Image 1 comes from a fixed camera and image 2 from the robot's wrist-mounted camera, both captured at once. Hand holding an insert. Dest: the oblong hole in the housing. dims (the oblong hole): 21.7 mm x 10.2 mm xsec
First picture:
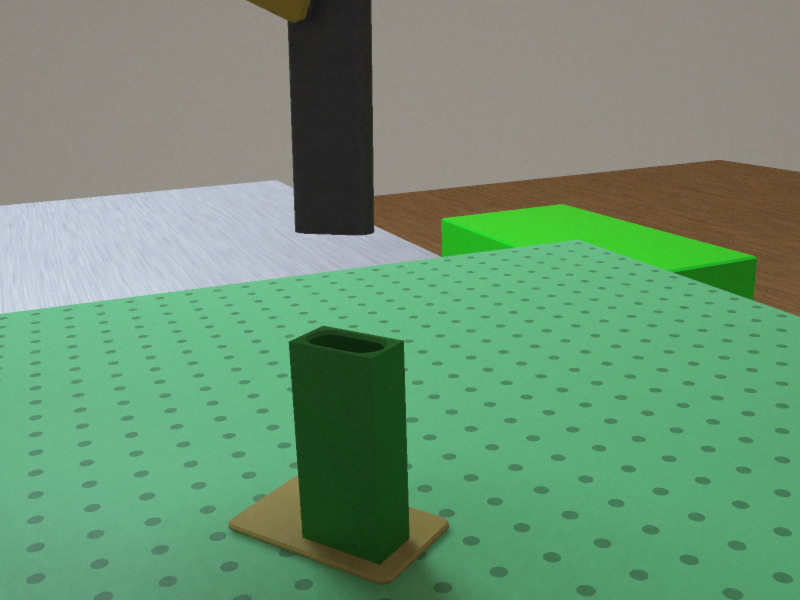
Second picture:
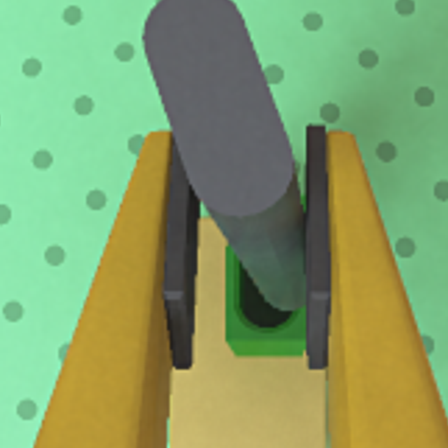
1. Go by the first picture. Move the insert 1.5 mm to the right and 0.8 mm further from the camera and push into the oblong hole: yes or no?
No. Swing the insert's tail end 2.6° nearer to the camera, pivoting on its leading end. Roll it 20.1° clockwise, as seen from its tail end. Then make that move, and guide it straight in.
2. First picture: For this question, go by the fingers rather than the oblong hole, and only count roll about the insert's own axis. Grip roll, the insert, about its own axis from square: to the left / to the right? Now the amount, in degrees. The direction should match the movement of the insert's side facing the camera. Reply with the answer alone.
Right, 20.1°
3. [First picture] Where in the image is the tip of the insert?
(334, 231)
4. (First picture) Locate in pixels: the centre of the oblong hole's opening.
(346, 341)
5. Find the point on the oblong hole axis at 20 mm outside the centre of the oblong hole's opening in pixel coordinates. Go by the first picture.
(342, 266)
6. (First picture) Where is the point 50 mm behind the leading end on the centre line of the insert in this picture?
(329, 21)
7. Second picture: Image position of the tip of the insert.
(276, 248)
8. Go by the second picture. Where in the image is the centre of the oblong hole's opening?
(267, 267)
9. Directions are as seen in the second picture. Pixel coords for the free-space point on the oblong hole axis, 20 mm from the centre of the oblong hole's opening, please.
(266, 252)
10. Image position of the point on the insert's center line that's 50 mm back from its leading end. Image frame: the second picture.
(252, 189)
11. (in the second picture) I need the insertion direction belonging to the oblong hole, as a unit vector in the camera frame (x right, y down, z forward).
[0.00, 0.30, 0.95]
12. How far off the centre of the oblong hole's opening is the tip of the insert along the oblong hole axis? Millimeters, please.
29.3 mm
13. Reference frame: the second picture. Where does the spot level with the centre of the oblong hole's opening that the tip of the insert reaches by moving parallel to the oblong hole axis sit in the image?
(276, 271)
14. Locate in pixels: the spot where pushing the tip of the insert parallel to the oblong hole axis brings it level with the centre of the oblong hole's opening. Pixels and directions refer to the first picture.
(340, 342)
